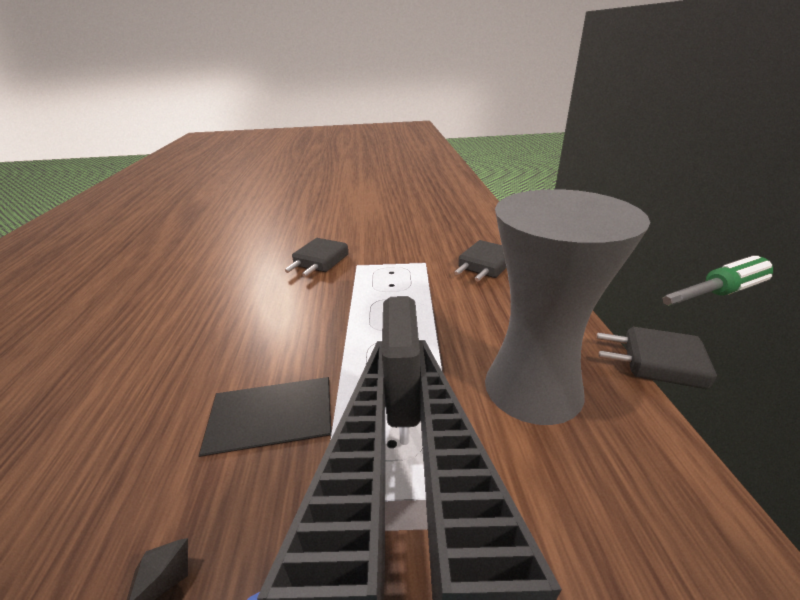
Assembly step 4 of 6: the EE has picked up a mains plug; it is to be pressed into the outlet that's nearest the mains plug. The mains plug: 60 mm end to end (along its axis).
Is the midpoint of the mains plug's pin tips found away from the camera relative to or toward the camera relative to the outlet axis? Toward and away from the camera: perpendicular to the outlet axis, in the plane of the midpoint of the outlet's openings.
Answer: toward
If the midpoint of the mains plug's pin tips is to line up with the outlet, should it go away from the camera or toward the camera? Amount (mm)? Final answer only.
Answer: away, 2 mm
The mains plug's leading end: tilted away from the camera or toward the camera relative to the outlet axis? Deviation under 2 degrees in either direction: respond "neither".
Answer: neither
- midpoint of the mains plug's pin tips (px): [404, 424]
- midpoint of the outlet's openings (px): [391, 427]
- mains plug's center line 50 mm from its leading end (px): [400, 339]
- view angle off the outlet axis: 40 degrees
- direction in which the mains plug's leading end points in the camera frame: [0.03, 0.84, 0.55]
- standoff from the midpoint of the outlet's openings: 4 mm
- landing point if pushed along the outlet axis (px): [404, 429]
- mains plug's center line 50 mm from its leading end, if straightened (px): [400, 339]
